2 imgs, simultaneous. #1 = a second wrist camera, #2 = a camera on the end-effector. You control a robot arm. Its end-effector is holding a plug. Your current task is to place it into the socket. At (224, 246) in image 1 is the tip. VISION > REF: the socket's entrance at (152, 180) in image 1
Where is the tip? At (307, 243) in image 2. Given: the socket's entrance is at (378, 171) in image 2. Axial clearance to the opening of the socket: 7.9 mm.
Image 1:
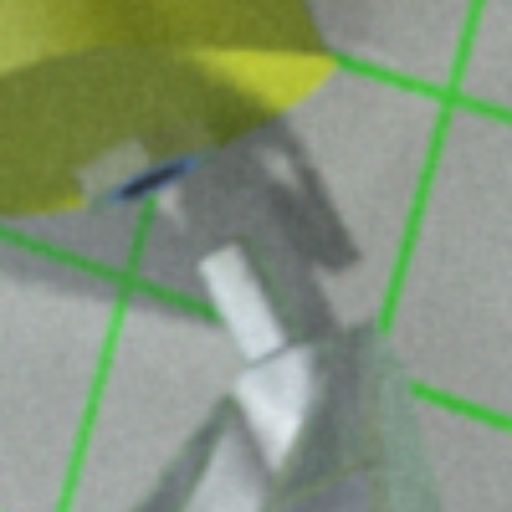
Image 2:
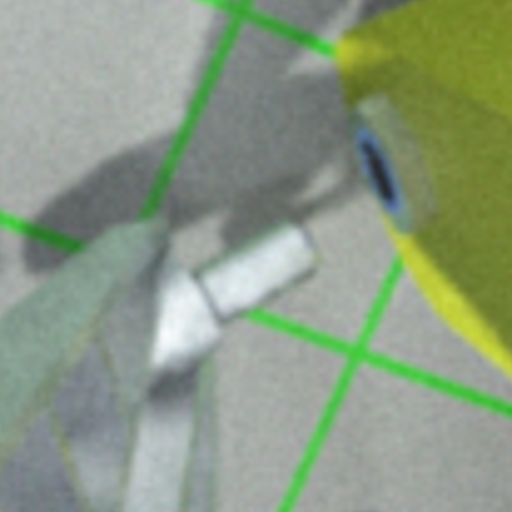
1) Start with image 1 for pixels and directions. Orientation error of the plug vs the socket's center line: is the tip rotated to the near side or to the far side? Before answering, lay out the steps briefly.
If it were straight, the plug would be seen about 81° from end-on
It's seen about 76° from end-on
Its back end leans 81 - 76 = 5° to the near side, so its tip points to the far side
=> far side

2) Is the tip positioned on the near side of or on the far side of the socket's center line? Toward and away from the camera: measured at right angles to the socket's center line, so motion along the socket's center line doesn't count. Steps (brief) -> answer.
Image 1: tip at (224, 246), socket at (152, 180)
Image 2: tip at (307, 243), socket at (378, 171)
Let g be the gap along the axis, d the offset away from image 1's camera, and s the offset to the right in image 1
s ≈ 3.1 mm
In image 1 it looks 7.4 mm out along the axis: 0.98 g + 0.2 d = 7.4
In image 2 it looks 3.2 mm across the axis (down is positive): -0.74 d + 0.67 s = 3.2
Solving: g = 7.9 mm, d = -1.5 mm
=> near side

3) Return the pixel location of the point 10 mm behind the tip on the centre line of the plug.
(276, 354)

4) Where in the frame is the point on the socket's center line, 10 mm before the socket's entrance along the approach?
(201, 288)

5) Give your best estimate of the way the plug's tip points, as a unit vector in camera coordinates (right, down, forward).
[-0.46, -0.84, 0.28]

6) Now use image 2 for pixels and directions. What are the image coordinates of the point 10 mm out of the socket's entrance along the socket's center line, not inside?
(273, 217)

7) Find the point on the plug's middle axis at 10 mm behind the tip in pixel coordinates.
(206, 298)

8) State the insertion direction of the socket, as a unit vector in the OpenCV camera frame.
[0.88, -0.36, 0.30]

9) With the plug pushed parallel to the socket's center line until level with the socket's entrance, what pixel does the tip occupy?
(389, 206)

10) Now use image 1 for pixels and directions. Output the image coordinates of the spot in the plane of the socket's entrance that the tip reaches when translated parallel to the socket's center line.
(186, 161)
